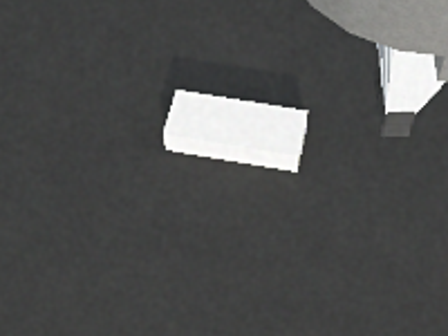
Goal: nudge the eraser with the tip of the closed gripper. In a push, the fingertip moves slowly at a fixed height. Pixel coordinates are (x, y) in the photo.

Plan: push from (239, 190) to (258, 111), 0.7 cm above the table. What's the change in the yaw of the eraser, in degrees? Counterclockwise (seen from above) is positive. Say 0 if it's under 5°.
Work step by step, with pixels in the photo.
In the photo, it goes mostly up.
The center of mass is at (236, 130).
The push's line passes right of the center of mass.
Pushing up, right of the center of mass, turns it counterclockwise.
Answer: 51
